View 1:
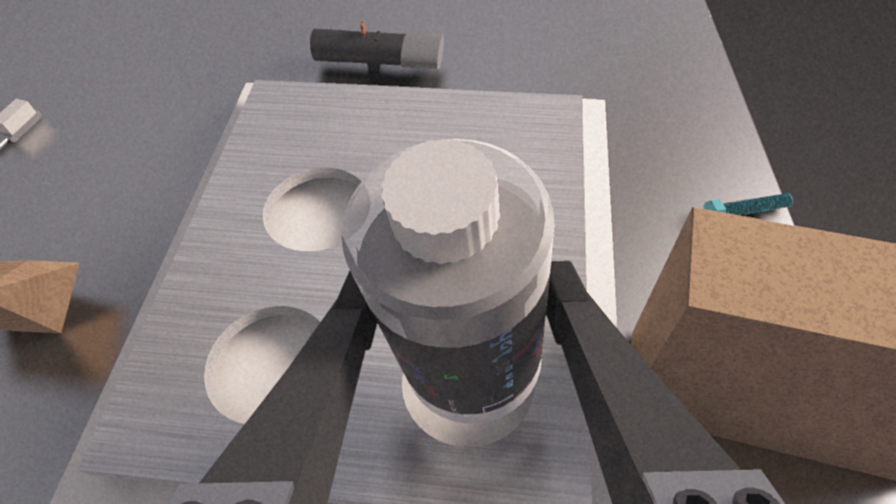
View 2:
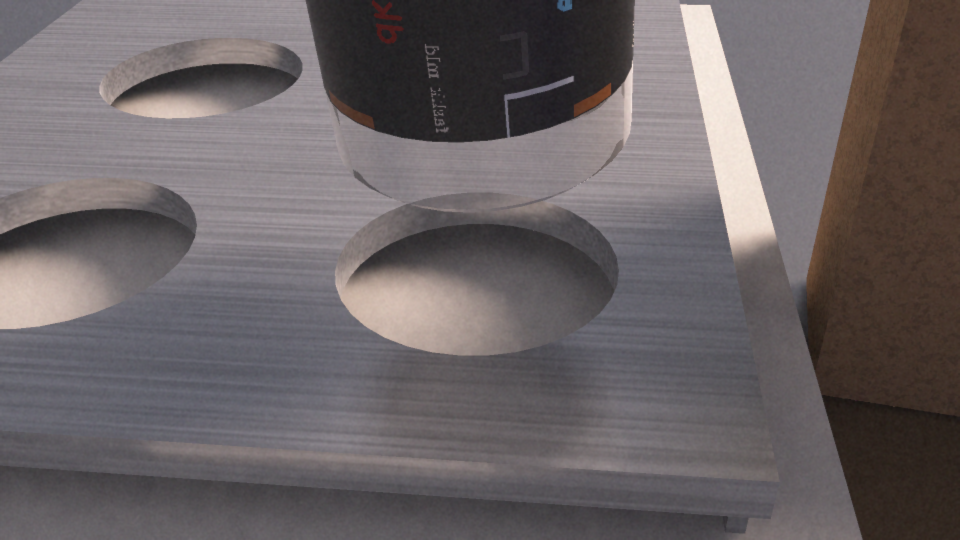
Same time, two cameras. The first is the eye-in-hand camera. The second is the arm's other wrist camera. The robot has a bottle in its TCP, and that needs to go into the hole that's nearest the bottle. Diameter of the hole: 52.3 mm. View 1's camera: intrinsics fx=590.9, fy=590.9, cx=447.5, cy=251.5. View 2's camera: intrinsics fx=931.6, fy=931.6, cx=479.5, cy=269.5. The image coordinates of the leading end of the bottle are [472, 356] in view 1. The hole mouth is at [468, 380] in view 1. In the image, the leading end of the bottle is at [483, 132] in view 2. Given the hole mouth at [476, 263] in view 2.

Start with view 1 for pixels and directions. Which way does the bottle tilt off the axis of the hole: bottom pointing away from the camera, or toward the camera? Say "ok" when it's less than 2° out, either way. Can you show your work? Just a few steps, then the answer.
Bottom at [472, 356]
50 mm back along its center line: [460, 294]
If it were straight, that would be at [472, 281]
The difference has a component of 12.6 px toward the camera
At about 3.03 px/mm, that's 12.6 / 3.03 = 4.2 mm
Its back end leans asin(4.2 / 50) = 5° that way, so its bottom points away from the camera
Final answer: Away

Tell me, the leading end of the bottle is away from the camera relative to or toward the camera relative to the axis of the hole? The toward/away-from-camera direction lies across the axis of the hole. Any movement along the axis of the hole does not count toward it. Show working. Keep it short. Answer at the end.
View 1: bottom at [472, 356], hole at [468, 380]
View 2: bottom at [483, 132], hole at [476, 263]
Let g be the gap along the axis, d the offset away from view 1's camera, and s the offset to the right in view 1
s ≈ 1.7 mm
In view 1 it looks 8.4 mm out along the axis: 0.38 g + 0.92 d - 0.01 s = 8.4
In view 2 it looks 21.7 mm out along the axis: 0.82 g + 0.57 d - 0.01 s = 21.7
Solving: g = 28.2 mm, d = -2.5 mm
Final answer: Toward

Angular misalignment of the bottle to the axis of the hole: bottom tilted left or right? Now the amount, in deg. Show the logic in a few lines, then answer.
Bottom at [472, 356]
50 mm back along its center line: [460, 294]
If it were straight, that would be at [472, 281]
The difference has a component of 11.9 px left
At about 3.54 px/mm, that's 11.9 / 3.54 = 3.4 mm
Its back end leans asin(3.4 / 50) = 4° that way, so its bottom points right
Final answer: Right, 4°
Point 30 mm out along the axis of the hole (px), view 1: [467, 347]
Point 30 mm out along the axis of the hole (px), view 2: [473, 116]
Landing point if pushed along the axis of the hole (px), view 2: [485, 272]
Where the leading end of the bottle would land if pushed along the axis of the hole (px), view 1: [472, 386]

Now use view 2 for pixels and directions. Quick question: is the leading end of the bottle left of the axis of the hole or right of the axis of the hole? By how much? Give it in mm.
Right, 1.7 mm

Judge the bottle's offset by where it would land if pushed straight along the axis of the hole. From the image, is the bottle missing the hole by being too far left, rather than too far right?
No
